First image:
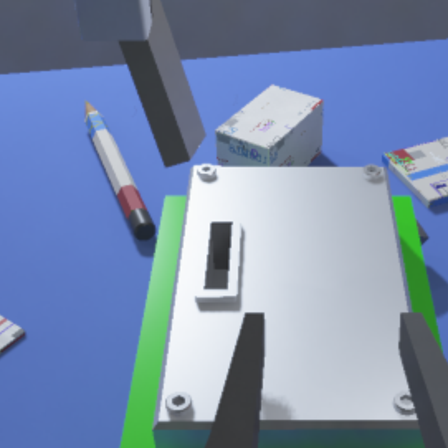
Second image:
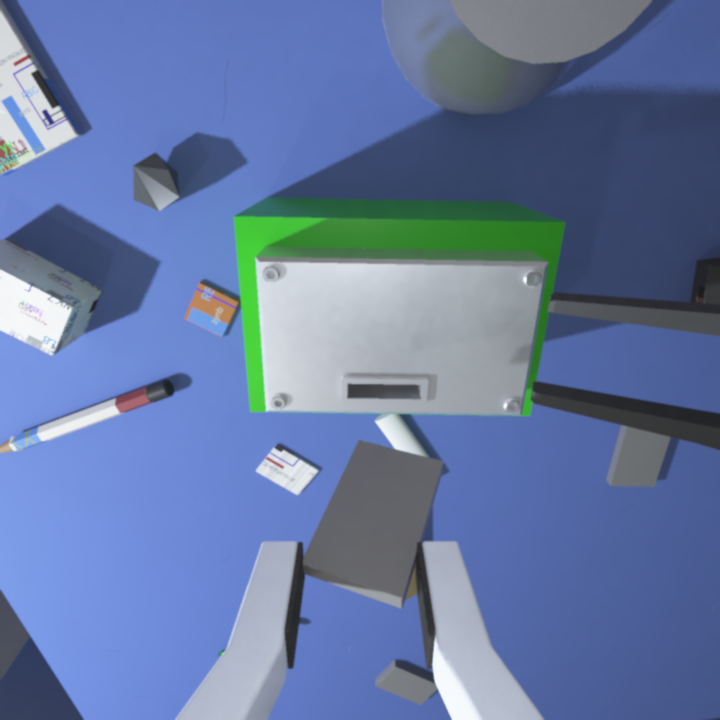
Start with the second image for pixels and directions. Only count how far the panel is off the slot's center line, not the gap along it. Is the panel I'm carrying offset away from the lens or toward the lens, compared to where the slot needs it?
It's offset away from the lens.

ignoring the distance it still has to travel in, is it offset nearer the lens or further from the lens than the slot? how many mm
further from the lens, 5.7 mm

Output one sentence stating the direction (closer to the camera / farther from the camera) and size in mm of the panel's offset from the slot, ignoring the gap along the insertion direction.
The panel is 5.7 mm farther from the camera.

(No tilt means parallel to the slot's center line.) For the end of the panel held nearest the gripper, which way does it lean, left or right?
left

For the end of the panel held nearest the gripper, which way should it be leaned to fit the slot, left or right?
right

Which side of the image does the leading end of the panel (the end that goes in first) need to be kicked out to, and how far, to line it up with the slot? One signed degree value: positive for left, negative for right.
22°

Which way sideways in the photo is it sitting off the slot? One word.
right

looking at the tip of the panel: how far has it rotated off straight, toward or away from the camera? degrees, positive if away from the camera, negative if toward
-15°

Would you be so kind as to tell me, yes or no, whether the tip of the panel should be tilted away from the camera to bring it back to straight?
Yes

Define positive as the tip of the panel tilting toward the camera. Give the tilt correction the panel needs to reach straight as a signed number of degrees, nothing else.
-15
